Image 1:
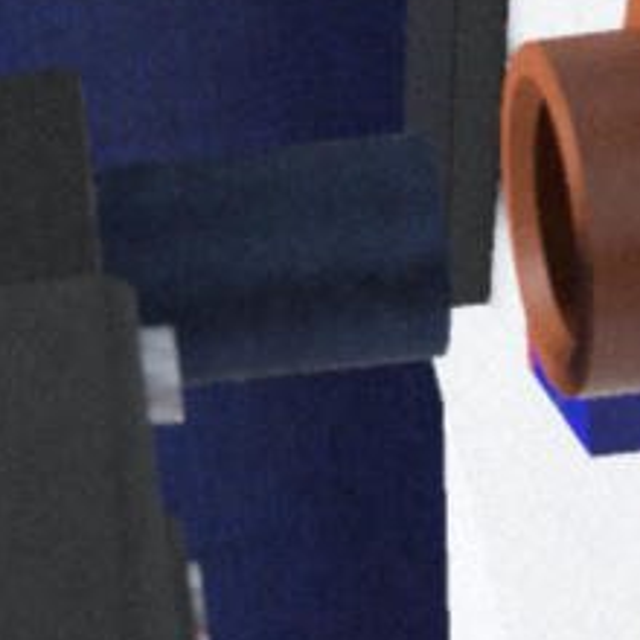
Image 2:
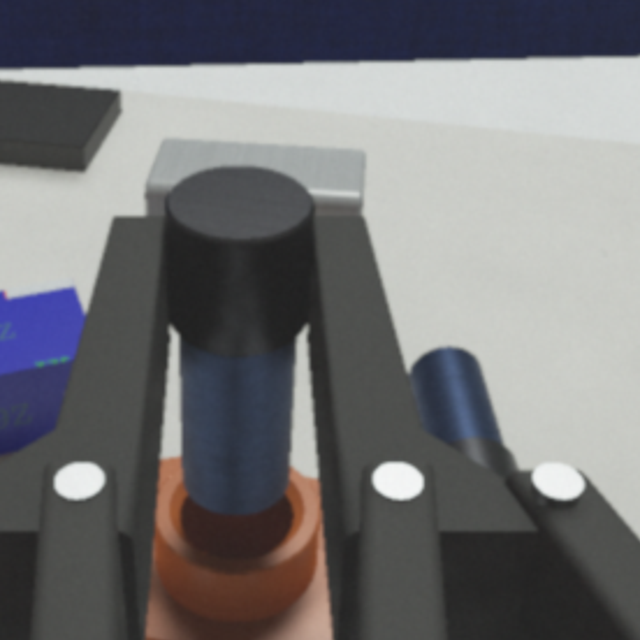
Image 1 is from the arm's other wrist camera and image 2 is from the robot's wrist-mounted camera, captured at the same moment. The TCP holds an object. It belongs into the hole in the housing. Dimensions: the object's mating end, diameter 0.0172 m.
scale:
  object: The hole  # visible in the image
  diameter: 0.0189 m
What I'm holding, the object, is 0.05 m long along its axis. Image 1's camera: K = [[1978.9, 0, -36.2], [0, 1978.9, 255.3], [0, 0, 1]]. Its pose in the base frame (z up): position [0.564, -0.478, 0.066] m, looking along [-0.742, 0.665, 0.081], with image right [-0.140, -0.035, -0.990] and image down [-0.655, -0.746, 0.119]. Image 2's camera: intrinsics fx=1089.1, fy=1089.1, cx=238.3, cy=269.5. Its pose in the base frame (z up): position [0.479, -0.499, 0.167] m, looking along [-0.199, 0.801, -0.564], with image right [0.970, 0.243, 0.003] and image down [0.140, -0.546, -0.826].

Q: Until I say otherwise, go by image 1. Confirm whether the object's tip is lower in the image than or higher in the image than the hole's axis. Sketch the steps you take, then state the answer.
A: Tip at (429, 244), hole at (540, 220)
Gap along the axis ≈ 8.6 mm
Pushed straight in, it lands at (544, 230)
Its miss has a component of 10.8 px down in the image
Scale that way ≈ 13.27 px/mm
Offset = 10.8 / 13.27 = 0.8 mm
Answer: lower

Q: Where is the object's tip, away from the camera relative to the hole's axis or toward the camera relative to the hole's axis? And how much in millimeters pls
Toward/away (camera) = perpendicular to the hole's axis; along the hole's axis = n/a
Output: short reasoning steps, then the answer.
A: Image 1: tip at (429, 244), hole at (540, 220)
Image 2: tip at (235, 474), hole at (236, 507)
Let g be the gap along the axis, d the offset away from image 1's camera, and s the offset downward in image 1
s ≈ 0.8 mm
In image 1 it looks 8.3 mm out along the axis: 0.98 g + 0.2 d = 8.3
In image 2 it looks -0.2 mm across the axis (right is positive): -0.58 d - 0.82 s = -0.2
Solving: g = 8.6 mm, d = -0.8 mm
Answer: toward, 0.8 mm

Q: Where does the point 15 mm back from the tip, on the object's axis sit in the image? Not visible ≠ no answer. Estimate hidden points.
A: (230, 266)

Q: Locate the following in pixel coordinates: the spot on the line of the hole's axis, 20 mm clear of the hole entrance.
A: (275, 251)

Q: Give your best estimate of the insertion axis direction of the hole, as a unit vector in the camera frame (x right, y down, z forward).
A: [0.99, -0.12, -0.08]

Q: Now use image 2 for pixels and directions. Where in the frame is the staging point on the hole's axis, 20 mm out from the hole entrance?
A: (237, 415)

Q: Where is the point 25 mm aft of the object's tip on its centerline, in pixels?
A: (237, 350)

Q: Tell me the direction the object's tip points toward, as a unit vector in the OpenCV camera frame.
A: [-0.01, 0.83, 0.56]

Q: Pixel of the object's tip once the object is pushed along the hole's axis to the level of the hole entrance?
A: (235, 512)
